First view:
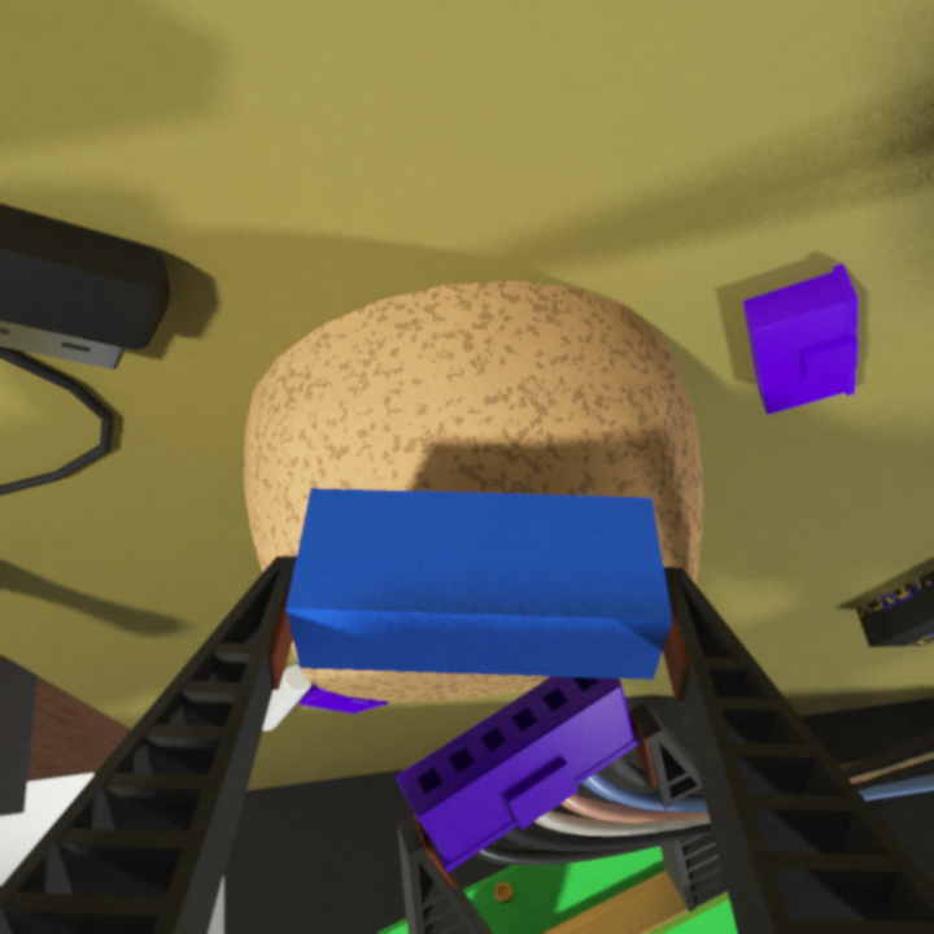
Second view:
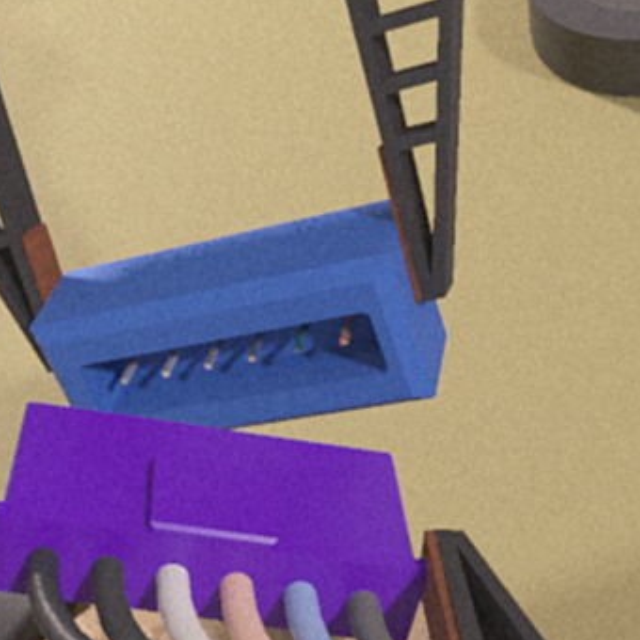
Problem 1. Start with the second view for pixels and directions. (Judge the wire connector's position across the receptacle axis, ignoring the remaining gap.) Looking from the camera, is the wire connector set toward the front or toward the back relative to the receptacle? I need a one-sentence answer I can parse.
It is set toward the front.
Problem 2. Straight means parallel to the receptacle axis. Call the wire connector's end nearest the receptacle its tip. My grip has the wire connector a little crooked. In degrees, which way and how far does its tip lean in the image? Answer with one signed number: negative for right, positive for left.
11°
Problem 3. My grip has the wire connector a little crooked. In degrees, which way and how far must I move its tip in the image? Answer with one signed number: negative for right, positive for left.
-11°
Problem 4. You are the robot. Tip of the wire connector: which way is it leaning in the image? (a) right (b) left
b
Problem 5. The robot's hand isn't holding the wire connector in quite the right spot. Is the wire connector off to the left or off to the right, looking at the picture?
It's off to the right.
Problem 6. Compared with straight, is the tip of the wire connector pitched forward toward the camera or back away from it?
The tip is pitched back away from the camera.
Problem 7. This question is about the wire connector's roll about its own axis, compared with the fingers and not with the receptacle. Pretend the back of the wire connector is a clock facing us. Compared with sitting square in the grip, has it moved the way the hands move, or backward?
It has moved the way the hands move, 8°.
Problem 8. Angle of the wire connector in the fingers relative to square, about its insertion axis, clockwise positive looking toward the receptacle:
+8°
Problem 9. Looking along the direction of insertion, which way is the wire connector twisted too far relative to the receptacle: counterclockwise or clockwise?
clockwise
